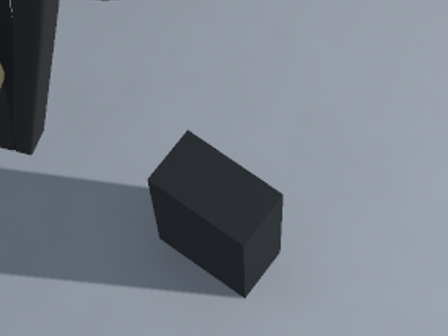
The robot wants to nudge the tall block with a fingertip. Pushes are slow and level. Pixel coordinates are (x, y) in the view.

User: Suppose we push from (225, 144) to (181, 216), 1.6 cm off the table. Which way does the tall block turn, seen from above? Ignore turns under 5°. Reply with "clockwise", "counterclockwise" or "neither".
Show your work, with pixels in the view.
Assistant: In the view, it goes mostly down.
The center of mass is at (217, 217). Projected to the push's height, it's at (219, 235).
The push's line passes left of the center of mass.
Pushing down, left of the center of mass, turns it counterclockwise.
Answer: counterclockwise
